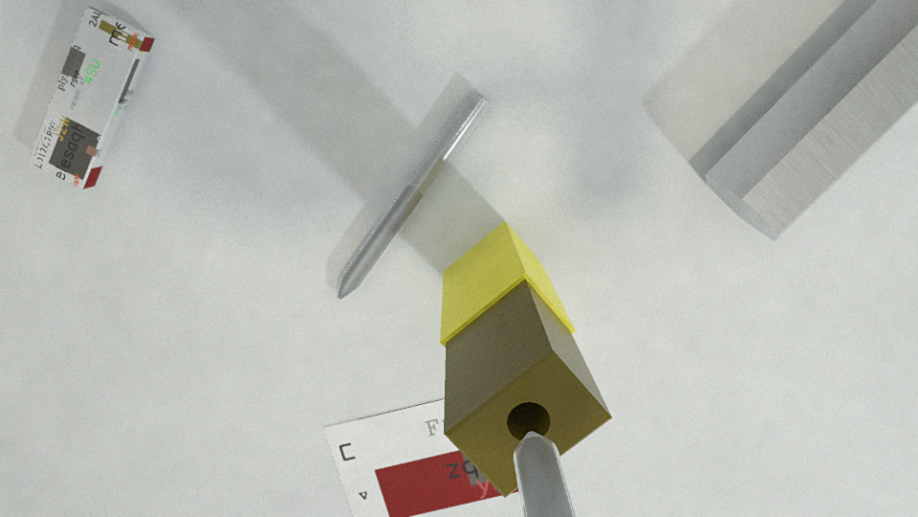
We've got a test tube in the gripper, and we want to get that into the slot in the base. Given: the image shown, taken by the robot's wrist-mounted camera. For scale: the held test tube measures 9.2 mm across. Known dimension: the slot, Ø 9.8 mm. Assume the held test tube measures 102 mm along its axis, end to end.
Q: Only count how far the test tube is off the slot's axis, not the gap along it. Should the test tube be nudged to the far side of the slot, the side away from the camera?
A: Yes
